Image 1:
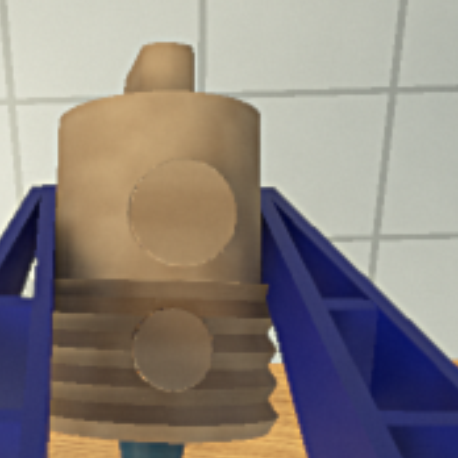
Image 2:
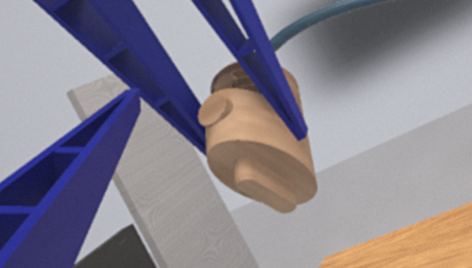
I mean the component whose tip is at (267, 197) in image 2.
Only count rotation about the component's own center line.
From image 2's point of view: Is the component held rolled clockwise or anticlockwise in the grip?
Anticlockwise
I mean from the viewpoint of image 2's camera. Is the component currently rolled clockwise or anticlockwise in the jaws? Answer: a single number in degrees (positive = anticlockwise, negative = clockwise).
3
